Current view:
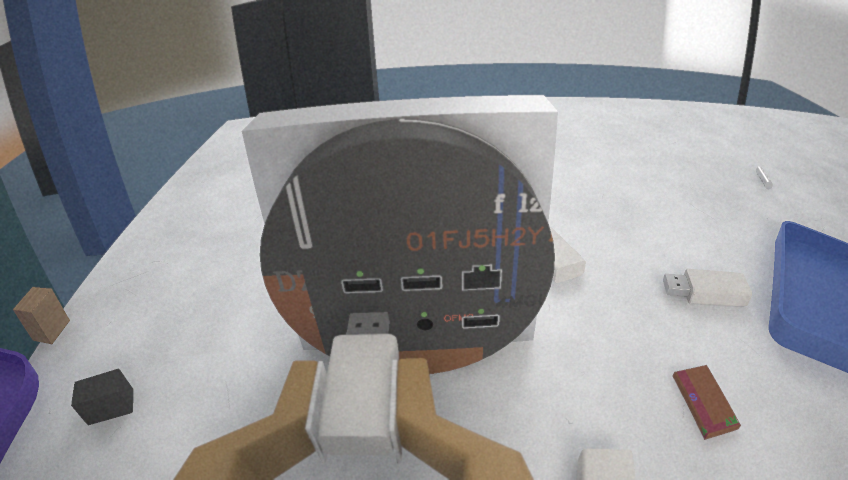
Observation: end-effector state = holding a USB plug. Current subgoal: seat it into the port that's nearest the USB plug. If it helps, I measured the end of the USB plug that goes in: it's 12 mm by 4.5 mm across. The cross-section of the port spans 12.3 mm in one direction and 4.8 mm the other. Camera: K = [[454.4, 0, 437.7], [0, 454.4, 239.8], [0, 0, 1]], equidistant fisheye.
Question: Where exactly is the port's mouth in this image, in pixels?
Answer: (362, 285)

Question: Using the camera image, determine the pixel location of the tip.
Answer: (369, 317)

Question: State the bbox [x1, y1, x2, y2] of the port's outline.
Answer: [342, 279, 381, 292]

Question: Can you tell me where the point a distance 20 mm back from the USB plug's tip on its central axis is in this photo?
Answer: (364, 366)

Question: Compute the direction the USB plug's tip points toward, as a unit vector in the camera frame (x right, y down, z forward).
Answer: [-0.03, -0.56, 0.83]

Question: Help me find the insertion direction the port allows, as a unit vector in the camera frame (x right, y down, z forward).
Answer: [-0.03, -0.56, 0.83]

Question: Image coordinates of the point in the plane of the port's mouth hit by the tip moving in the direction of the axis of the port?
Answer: (372, 292)

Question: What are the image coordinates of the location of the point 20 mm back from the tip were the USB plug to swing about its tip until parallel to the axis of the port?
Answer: (364, 366)

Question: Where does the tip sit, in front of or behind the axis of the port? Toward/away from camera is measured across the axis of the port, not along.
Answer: behind

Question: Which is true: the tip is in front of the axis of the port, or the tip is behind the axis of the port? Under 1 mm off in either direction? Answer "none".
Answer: behind

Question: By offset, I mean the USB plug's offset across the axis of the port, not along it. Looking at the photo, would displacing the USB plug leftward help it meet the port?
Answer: Yes

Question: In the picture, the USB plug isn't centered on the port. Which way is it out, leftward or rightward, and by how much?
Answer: Rightward, 3.8 mm

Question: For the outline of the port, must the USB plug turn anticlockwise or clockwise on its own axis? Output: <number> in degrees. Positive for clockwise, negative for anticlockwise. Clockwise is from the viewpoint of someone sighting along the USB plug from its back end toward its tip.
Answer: 0.0

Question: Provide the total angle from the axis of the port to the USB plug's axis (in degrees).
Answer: 0.2
